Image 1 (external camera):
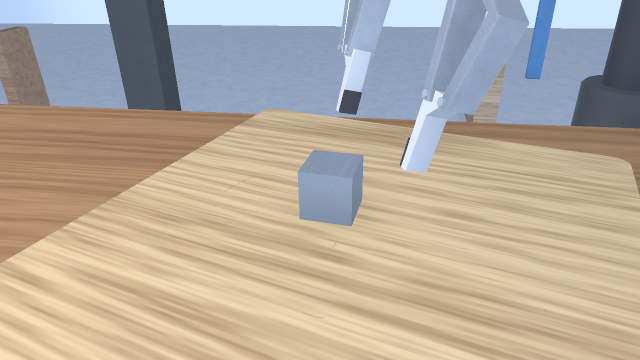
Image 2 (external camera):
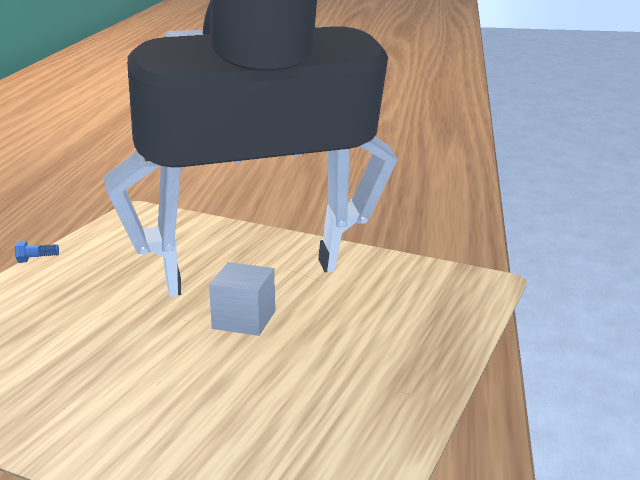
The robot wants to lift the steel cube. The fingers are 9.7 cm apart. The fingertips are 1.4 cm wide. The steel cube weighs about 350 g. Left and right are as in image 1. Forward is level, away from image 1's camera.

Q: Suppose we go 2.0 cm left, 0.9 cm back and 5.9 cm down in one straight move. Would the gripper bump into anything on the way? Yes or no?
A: Yes
